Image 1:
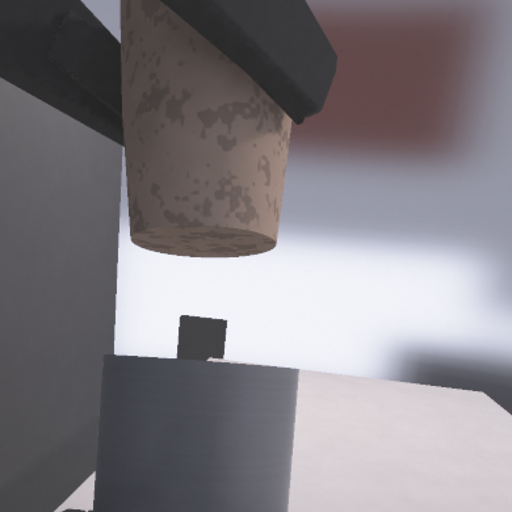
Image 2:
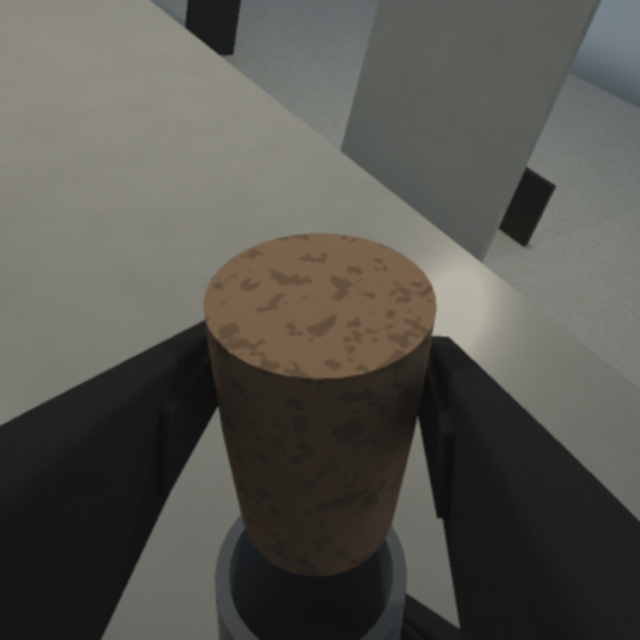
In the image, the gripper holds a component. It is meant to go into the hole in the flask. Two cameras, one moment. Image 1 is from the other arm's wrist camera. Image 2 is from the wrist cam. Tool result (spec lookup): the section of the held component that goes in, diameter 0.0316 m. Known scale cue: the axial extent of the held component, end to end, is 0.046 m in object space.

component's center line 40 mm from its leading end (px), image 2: [320, 323]
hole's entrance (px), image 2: [311, 564]
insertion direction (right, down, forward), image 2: [-0.04, 0.91, 0.42]
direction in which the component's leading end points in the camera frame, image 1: [-0.03, 1.00, 0.05]
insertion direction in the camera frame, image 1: [-0.07, 1.00, 0.04]
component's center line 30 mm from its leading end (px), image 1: [208, 81]
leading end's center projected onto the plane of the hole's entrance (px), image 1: [195, 361]
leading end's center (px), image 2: [318, 497]
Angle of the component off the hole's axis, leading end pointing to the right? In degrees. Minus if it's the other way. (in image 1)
3
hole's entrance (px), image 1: [201, 362]
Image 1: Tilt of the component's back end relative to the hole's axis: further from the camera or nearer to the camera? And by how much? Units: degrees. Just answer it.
nearer, 1°
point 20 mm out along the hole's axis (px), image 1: [209, 259]
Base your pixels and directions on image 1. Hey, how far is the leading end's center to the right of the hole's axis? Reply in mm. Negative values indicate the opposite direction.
-1.3
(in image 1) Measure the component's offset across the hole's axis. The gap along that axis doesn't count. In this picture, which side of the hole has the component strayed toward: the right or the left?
It has strayed toward the left.
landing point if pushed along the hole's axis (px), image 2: [315, 576]
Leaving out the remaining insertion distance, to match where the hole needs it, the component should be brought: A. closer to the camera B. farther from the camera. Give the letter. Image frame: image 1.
B
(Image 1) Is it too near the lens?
Yes
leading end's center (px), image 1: [203, 243]
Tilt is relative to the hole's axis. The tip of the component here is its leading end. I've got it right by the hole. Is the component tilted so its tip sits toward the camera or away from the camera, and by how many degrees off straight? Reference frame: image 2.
Tip away from the camera, 3°
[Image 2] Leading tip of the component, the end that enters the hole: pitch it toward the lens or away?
Toward the lens
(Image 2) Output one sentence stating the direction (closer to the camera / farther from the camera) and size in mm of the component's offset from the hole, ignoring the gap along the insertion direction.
The component is 2.3 mm closer to the camera.
